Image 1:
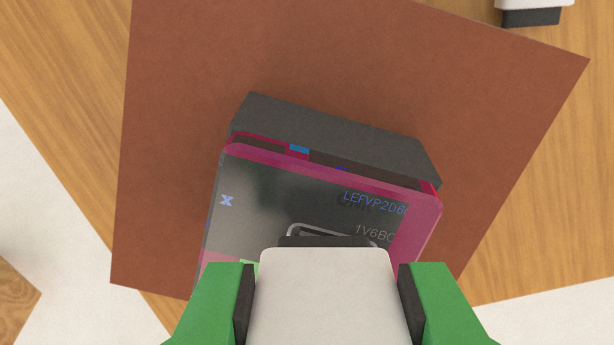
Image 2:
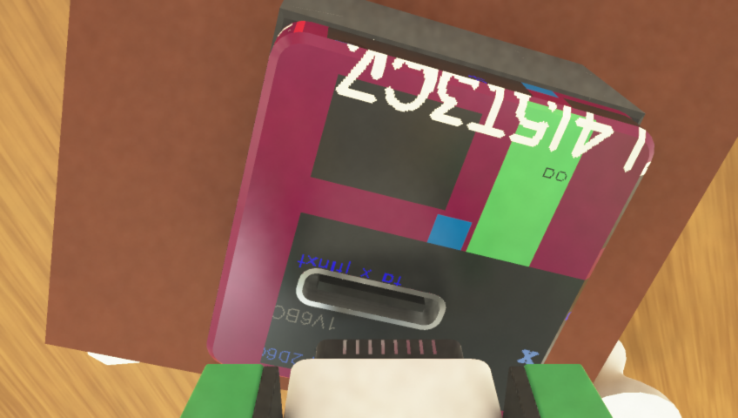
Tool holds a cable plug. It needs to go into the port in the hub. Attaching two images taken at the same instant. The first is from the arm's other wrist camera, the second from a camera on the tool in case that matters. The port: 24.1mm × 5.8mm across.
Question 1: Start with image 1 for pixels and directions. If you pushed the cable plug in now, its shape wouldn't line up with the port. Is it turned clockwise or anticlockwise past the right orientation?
It's turned anticlockwise past it.

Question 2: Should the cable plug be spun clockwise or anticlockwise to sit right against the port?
clockwise

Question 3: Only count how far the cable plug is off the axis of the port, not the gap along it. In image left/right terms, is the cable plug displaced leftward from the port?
Yes

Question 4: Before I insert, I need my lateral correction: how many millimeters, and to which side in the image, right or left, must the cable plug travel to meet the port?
2 mm, right

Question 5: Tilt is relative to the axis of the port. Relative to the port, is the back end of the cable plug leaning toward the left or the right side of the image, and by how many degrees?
Toward the right side, 2 degrees

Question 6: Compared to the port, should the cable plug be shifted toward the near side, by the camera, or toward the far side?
Toward the far side, 5 mm.

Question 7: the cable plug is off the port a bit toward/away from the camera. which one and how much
toward, 5 mm
